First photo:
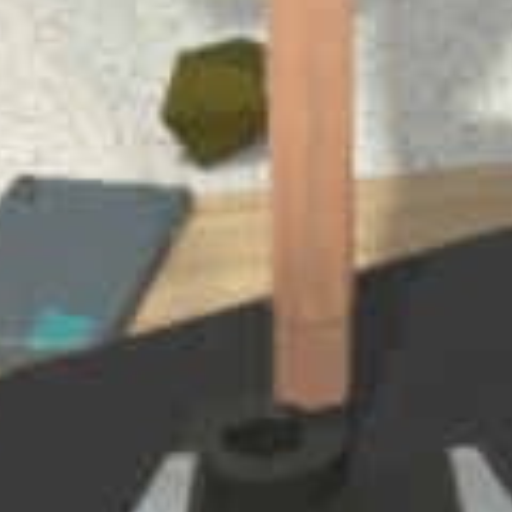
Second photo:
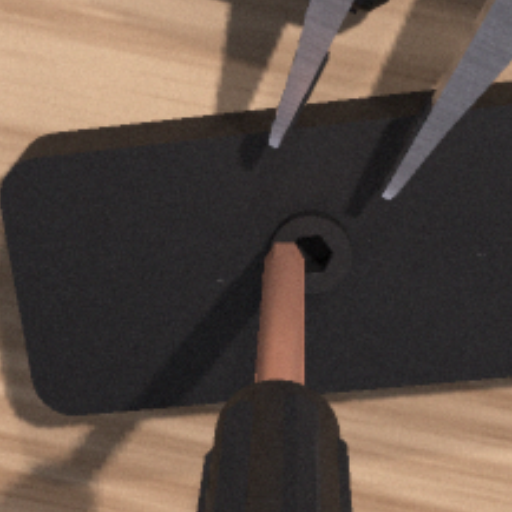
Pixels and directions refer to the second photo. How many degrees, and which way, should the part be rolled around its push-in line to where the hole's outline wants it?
7° counterclockwise.
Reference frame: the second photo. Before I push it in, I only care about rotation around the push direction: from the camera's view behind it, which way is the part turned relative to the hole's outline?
Clockwise
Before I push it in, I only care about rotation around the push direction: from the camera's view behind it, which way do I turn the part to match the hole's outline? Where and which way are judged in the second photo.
Counterclockwise
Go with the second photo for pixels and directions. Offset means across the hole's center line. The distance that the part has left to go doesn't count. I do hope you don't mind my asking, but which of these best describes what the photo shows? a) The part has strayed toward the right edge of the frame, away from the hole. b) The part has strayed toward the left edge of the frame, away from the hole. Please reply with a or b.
b
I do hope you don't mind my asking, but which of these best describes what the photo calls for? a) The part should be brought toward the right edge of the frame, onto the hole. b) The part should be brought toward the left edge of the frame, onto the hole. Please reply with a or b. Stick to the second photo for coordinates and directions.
a
